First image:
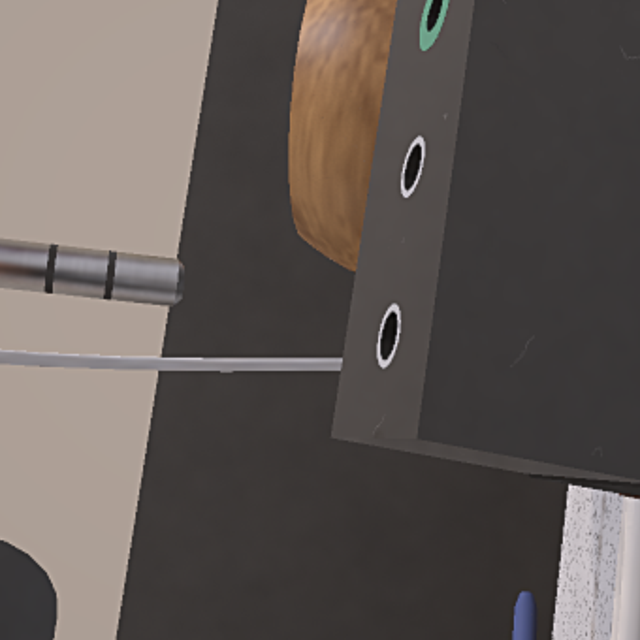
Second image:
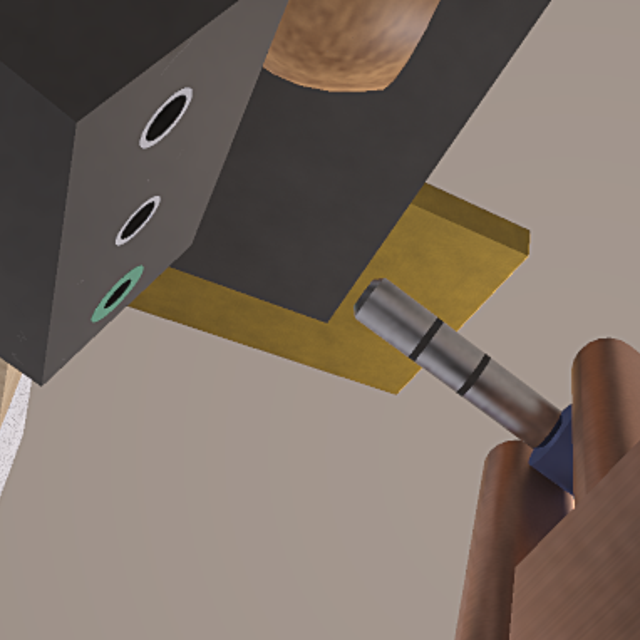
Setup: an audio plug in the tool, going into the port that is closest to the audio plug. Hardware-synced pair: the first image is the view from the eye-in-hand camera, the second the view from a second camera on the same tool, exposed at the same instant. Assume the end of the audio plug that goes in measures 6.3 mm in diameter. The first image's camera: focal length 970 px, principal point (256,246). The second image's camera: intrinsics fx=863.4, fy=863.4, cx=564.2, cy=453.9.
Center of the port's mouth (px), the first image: (389,335)
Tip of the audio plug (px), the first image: (182,283)
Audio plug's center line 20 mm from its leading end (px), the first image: (27,266)
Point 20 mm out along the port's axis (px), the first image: (247,307)
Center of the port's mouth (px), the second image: (166,117)
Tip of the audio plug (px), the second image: (363,293)
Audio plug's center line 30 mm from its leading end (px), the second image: (552,433)
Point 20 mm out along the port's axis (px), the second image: (308,237)
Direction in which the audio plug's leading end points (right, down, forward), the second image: [-0.78, -0.58, -0.22]
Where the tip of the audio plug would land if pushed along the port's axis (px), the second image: (163,125)
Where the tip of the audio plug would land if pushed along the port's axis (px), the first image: (390,326)
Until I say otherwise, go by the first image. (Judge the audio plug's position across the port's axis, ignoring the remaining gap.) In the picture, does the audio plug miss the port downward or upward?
It misses upward in the picture.
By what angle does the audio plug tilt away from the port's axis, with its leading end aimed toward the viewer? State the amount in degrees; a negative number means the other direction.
0
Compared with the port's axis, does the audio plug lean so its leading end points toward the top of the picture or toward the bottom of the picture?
Up
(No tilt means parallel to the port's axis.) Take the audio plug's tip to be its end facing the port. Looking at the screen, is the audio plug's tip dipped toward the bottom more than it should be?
No
